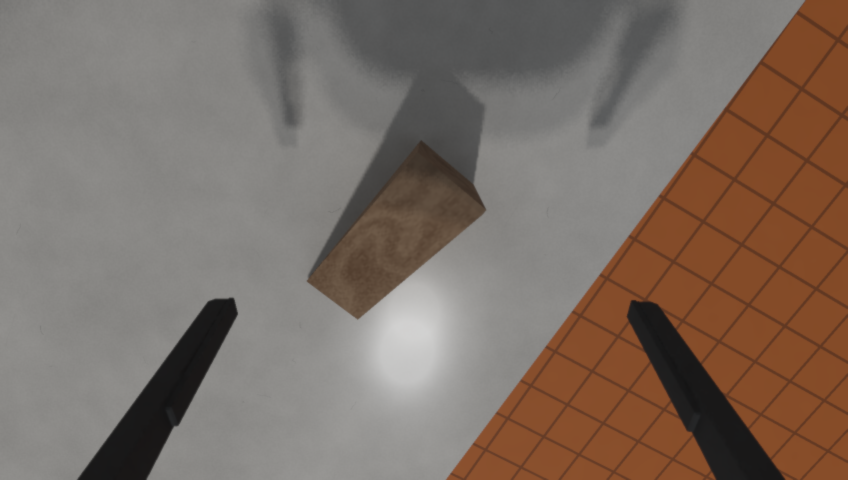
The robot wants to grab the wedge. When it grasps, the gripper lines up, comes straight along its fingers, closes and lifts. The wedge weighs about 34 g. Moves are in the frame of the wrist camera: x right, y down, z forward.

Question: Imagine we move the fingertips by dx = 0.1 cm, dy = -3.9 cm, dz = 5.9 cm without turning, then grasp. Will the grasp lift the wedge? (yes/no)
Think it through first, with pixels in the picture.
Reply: Open fingertips: (297, 187) and (568, 187)
Their height above the table: 0.8 cm
Way in: clear.
The fingers overlap it by 3.7 cm from their tips.
Width at the pads: 4.2 cm
Once gripped, the pads press on it head-on.
Weight: about 34 g
Center of mass: (403, 222)
The pads can hold that.
Answer: yes

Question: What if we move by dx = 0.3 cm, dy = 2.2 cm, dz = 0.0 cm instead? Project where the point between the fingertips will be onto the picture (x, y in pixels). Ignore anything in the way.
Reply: (443, 388)

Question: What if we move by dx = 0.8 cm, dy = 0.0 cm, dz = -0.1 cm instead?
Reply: (460, 307)

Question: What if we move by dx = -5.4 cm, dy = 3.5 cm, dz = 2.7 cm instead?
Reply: (262, 402)

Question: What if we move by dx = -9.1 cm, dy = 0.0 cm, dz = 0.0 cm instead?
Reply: (94, 306)
